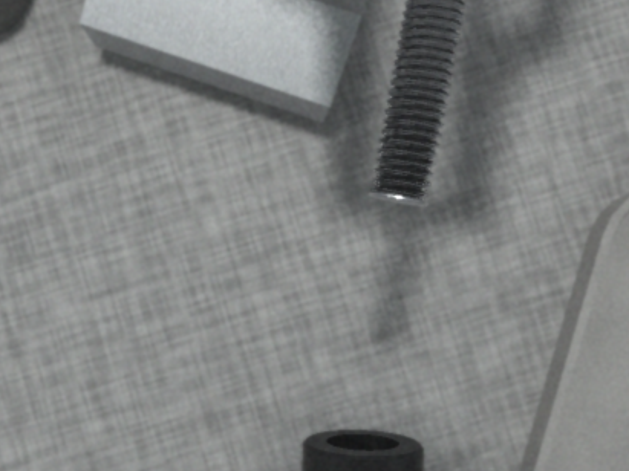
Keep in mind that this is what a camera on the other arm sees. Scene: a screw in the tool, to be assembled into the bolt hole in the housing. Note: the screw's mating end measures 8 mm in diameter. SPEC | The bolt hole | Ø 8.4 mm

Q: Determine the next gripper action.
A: Tilt the screw's rear end 10° left, pivoting on its tip. Move the screw 3.8 mm left and 12.5 mm to the near side. Then guide it straight in.
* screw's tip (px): (398, 201)
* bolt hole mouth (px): (362, 442)
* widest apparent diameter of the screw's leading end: 60 px
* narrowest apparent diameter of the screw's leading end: 3 px
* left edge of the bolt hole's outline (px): (326, 440)
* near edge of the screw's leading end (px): (398, 199)
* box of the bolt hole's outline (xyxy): [326, 433, 399, 450]
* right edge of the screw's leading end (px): (427, 206)
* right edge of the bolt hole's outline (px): (399, 443)
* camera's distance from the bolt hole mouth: 11.2 cm
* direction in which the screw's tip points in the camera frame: [-0.18, 0.98, 0.01]
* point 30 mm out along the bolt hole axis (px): (366, 184)

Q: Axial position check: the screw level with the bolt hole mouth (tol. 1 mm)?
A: no
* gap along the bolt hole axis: 28.4 mm
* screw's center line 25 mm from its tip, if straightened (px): (401, 6)
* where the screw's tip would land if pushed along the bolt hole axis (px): (394, 421)
